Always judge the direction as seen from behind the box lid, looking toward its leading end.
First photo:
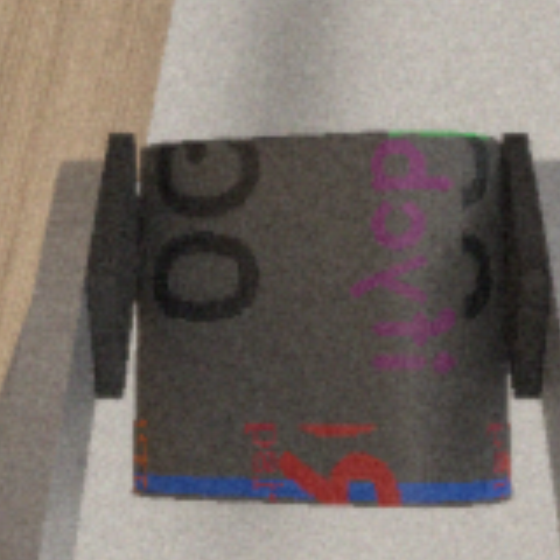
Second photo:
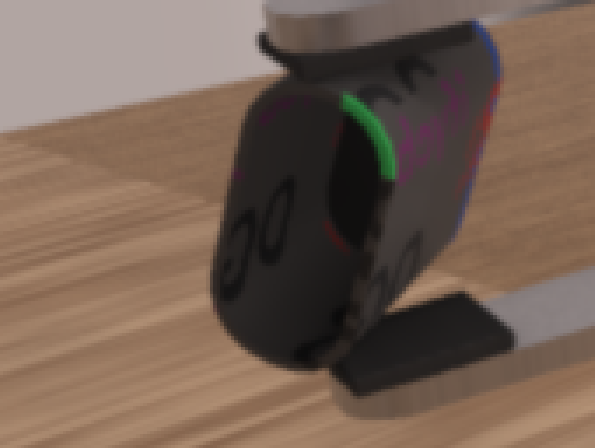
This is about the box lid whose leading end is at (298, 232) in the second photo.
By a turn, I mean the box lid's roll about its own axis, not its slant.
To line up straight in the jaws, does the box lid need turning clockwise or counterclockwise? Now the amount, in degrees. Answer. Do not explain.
Clockwise, 23 deg
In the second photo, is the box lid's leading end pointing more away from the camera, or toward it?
Toward
